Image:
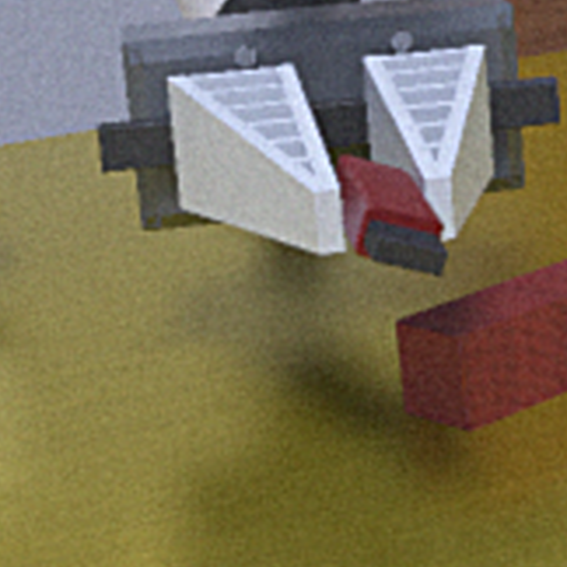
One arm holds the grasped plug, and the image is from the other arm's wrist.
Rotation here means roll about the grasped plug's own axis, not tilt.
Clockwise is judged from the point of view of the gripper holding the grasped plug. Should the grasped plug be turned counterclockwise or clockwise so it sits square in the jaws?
clockwise
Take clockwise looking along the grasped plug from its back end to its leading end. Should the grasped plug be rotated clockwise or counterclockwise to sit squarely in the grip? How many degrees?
clockwise, 20 degrees
